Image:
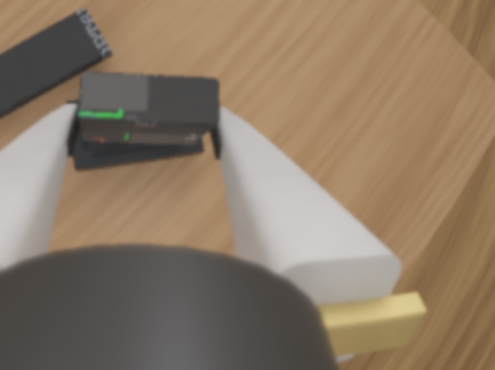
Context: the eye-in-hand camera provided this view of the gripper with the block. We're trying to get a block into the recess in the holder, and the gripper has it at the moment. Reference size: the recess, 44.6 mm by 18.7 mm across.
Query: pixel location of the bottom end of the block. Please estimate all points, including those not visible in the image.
[140, 123]
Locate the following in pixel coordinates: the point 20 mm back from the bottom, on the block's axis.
[145, 110]
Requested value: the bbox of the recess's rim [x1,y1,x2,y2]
[80, 97, 188, 154]
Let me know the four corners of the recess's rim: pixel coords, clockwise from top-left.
[80, 112], [181, 97], [188, 139], [86, 154]
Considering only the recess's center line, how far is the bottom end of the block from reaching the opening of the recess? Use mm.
Unclear from nearly end-on: about 19 to 42 mm. A look from the side would settle it.
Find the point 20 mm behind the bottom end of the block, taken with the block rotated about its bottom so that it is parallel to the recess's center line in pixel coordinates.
[140, 111]
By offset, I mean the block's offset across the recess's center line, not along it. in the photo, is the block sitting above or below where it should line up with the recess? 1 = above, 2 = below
2
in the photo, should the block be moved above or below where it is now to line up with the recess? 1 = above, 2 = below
1
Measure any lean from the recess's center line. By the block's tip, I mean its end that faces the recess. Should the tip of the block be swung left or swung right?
It should be swung right.
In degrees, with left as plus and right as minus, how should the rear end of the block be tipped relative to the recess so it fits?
+5°
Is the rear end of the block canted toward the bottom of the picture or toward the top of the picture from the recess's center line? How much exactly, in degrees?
0 degrees
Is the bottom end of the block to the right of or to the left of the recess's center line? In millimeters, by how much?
2 mm right
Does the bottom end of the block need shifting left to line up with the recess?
yes
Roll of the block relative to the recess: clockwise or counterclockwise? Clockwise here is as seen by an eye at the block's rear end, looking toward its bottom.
clockwise
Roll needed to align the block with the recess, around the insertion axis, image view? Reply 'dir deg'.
ccw 10
